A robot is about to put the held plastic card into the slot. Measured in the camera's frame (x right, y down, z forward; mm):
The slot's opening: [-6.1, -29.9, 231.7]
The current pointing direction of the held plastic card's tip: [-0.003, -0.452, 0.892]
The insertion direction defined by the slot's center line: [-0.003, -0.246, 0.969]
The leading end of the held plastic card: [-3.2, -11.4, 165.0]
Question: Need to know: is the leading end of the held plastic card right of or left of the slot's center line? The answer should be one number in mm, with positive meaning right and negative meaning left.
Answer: 2.7
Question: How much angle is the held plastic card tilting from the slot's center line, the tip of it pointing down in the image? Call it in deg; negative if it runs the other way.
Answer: -13
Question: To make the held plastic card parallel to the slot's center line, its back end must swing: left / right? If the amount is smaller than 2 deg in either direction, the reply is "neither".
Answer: neither
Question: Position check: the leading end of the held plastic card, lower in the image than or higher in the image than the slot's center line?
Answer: Lower
